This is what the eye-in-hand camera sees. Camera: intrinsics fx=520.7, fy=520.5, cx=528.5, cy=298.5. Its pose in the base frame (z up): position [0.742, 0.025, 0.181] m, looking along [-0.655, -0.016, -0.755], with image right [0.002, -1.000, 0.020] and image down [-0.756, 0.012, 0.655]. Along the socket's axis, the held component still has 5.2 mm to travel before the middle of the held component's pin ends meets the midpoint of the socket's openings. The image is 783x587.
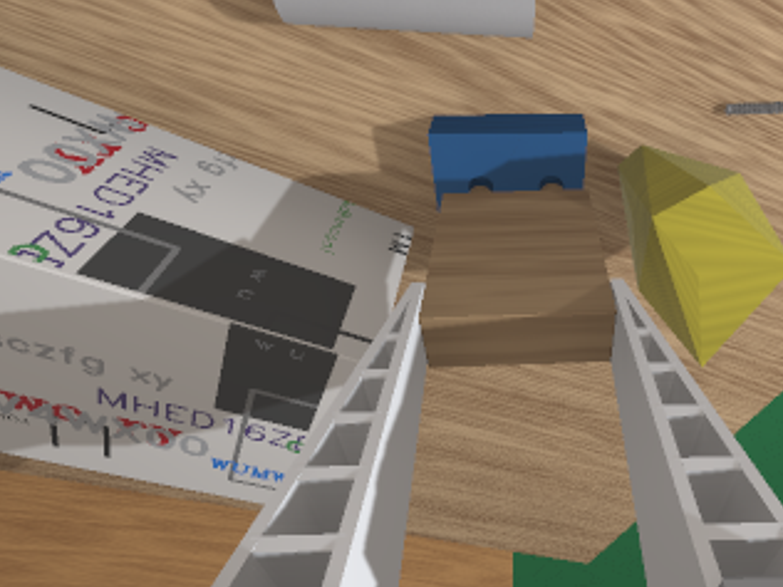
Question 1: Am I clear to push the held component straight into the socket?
Yes. It's lined up and straight, so guide it straight in.
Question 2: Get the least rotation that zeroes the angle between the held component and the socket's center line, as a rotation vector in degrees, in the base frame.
[0, -1, 0]
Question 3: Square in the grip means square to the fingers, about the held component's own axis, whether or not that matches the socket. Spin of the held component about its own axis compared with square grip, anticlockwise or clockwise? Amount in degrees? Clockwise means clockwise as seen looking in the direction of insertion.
anticlockwise, 1.3°
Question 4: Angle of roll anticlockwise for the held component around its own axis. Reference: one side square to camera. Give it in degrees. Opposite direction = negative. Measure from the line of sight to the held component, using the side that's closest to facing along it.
+1.3
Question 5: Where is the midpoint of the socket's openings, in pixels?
(516, 187)
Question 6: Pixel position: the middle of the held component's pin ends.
(516, 194)
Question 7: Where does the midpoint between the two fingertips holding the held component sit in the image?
(518, 304)
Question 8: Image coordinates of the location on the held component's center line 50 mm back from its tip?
(517, 285)
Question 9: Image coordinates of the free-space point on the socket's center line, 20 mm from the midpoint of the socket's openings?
(516, 217)
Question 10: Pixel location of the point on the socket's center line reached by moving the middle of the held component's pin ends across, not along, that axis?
(516, 194)
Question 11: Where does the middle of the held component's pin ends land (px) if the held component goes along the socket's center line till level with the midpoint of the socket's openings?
(516, 187)
